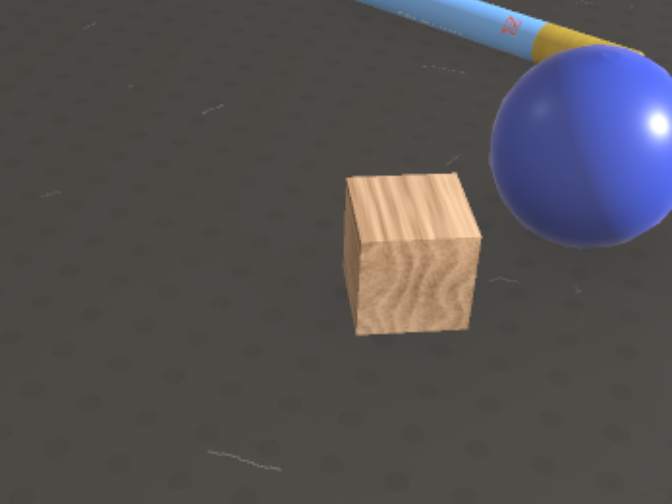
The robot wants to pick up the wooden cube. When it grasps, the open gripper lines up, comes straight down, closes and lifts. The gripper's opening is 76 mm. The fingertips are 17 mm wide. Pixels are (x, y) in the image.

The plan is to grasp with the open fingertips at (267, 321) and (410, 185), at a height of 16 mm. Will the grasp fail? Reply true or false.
true
